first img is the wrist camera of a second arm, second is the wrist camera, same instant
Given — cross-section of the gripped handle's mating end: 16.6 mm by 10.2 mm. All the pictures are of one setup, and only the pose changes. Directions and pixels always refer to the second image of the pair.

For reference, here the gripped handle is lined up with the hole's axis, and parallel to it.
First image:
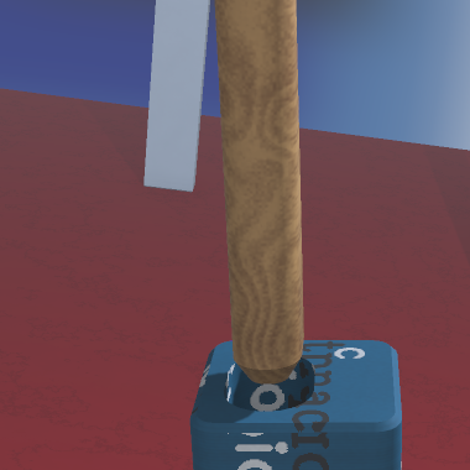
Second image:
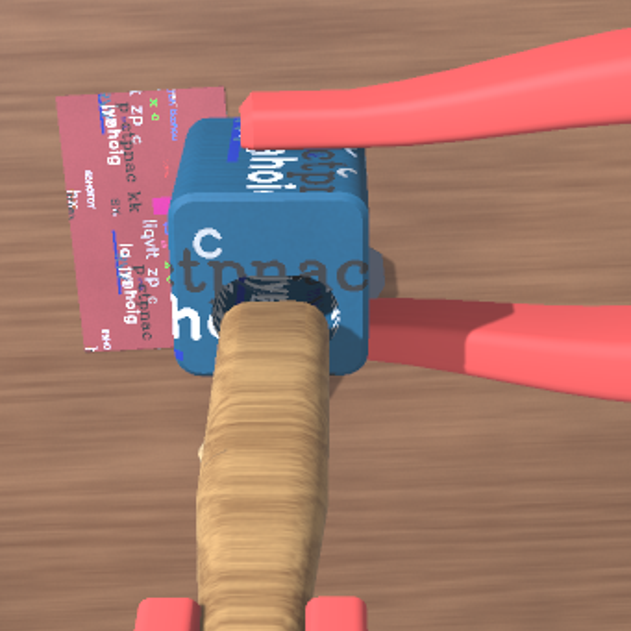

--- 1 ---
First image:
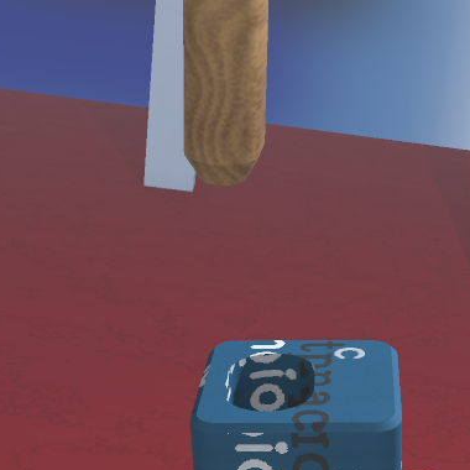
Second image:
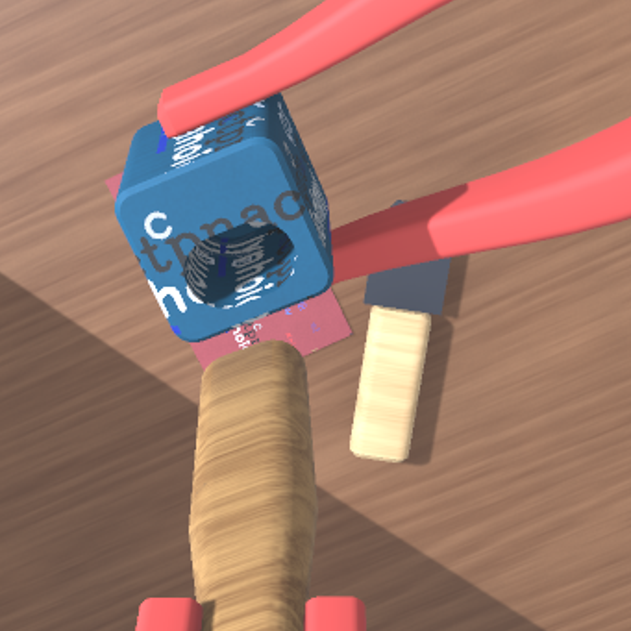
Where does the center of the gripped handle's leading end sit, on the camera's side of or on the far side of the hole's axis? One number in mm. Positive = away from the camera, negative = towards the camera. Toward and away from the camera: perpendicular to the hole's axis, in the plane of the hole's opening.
4.4

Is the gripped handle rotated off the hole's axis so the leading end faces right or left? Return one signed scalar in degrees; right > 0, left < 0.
-1

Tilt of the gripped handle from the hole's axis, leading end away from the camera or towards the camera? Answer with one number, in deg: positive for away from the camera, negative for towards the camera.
4

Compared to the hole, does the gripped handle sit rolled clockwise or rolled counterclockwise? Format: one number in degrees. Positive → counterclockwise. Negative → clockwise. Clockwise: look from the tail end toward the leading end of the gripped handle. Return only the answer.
-2
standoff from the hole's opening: 32.9 mm
